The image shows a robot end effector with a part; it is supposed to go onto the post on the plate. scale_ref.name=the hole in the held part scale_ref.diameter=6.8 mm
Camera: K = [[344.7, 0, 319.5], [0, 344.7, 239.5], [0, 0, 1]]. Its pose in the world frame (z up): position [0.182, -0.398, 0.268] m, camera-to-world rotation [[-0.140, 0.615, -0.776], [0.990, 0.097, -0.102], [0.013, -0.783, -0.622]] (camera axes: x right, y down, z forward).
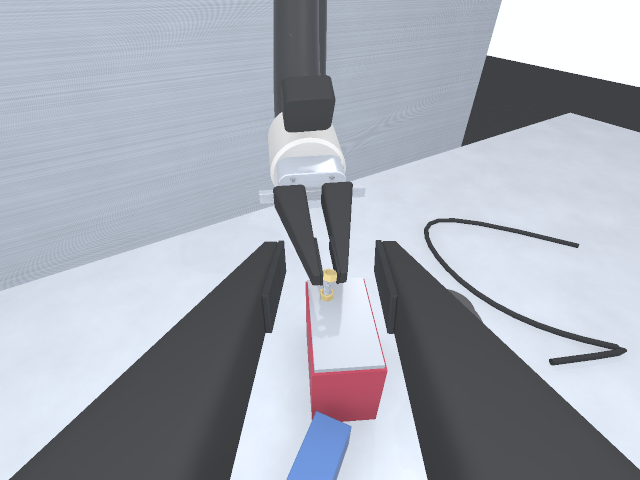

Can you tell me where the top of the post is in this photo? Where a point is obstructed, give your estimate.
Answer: (327, 282)
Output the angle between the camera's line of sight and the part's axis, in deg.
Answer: 59
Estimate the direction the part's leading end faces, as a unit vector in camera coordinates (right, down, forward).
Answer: [-0.13, 0.90, 0.41]
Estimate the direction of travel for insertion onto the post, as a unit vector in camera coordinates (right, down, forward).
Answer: [-0.01, 0.78, 0.62]
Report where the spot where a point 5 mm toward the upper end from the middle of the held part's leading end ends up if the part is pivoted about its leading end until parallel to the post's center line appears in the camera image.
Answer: (329, 273)
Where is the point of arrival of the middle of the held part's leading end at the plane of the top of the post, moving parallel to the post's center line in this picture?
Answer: (328, 285)
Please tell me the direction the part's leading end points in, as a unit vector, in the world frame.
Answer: [0.25, -0.08, -0.96]
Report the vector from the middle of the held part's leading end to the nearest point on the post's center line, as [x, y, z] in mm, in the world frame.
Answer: [-3.4, -1.5, 0.0]
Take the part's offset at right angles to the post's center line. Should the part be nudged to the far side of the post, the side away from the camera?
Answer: Yes
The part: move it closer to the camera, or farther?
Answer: Farther
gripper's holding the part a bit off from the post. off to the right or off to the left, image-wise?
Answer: to the right
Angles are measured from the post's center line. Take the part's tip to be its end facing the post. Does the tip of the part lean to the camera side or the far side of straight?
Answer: It leans to the camera side, by 14°.
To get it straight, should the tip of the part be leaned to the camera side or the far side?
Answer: Lean it 14° to the far side.
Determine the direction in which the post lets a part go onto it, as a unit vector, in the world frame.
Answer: [0.00, 0.00, -1.00]
